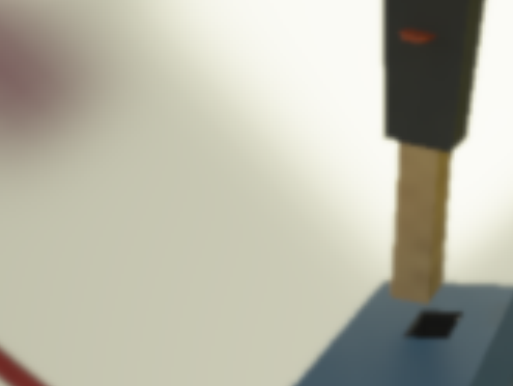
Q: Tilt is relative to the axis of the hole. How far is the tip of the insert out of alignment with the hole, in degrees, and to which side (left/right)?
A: 9 degrees, left
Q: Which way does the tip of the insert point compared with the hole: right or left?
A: Left
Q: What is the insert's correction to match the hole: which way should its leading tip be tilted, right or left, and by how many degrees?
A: Right, 9 degrees
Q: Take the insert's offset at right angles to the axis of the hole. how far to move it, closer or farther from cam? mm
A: closer, 3.2 mm
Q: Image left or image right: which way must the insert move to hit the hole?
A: Image right
